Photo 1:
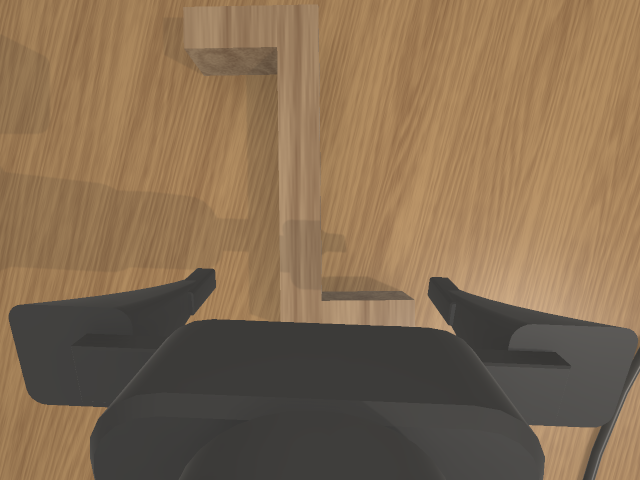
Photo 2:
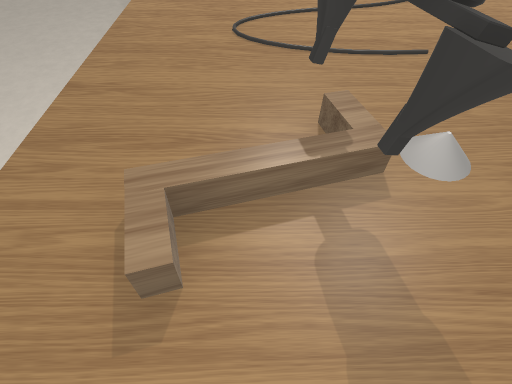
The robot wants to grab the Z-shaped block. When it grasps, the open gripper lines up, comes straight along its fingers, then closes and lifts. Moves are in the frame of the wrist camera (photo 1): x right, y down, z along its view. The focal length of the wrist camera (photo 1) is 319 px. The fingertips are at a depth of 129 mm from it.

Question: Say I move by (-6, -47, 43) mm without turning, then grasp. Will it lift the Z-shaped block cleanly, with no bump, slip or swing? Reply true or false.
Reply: true

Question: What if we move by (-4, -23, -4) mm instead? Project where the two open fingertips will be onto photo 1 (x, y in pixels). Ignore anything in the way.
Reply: (201, 221) and (420, 229)

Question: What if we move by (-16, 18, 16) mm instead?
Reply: (191, 313) and (380, 320)

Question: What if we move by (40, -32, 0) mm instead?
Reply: (314, 199) and (527, 207)

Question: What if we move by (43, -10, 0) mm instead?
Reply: (322, 253) and (535, 261)
